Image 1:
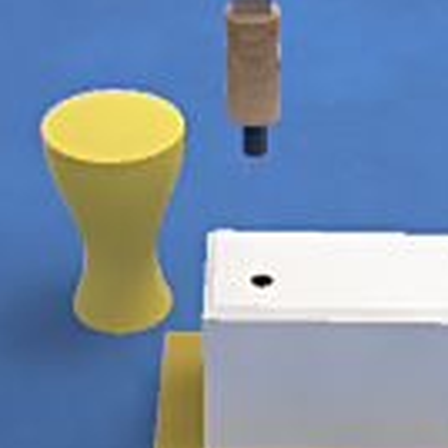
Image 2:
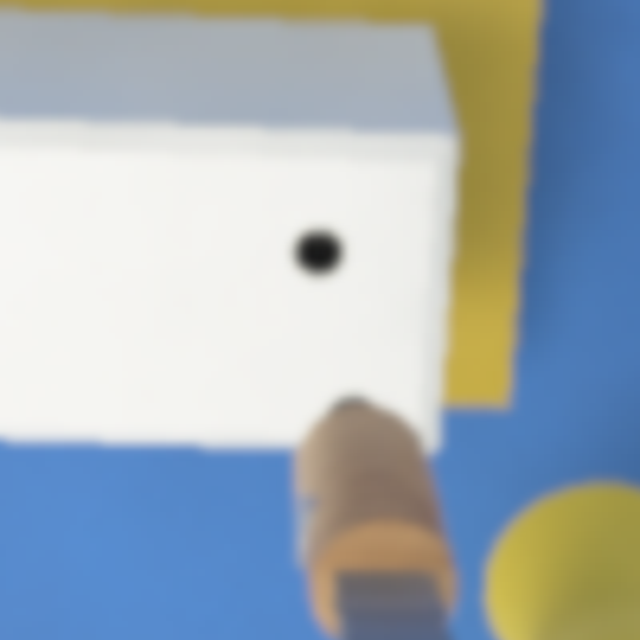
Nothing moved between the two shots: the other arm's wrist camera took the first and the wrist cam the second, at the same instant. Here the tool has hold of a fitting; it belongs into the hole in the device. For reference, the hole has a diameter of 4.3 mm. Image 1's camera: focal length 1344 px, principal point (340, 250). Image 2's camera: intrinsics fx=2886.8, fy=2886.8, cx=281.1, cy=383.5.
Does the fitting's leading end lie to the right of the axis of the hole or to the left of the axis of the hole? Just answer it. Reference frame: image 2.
Right
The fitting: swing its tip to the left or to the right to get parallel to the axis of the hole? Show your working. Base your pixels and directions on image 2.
Tip at (351, 419)
30 mm back along its center line: (389, 615)
If it were straight, that would be at (372, 615)
The difference has a component of 17.8 px to the right
At about 16.97 px/mm, that's 17.8 / 16.97 = 1.0 mm
Its tail end leans asin(1.0 / 30) = 2° that way, so its tip points to the left
Answer: Right
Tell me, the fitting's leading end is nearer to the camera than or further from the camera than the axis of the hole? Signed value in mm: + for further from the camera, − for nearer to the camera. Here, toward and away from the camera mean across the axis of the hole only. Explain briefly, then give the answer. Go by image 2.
Image 2: tip at (351, 419), hole at (318, 252)
Image 1: tip at (254, 151), hole at (261, 280)
Let g be the gap along the axis, d the offset away from image 2's camera, and s the offset to the right in image 2
s ≈ 1.2 mm
In image 2 it looks 11.6 mm out along the axis: 0.33 g + 0.94 d - 0.01 s = 11.6
In image 1 it looks 22.0 mm out along the axis: 0.79 g + 0.6 d - 0.09 s = 22.0
Solving: g = 25.4 mm, d = 3.4 mm
Answer: +3.4
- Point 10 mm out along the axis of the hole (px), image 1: (262, 235)
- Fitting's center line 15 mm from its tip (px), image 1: (253, 74)
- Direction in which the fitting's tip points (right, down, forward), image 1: [-0.02, 0.81, 0.59]
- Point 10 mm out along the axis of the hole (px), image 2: (322, 297)
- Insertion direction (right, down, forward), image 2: [-0.02, -0.37, 0.93]
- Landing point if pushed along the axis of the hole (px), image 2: (338, 291)
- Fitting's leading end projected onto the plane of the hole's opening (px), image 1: (252, 270)
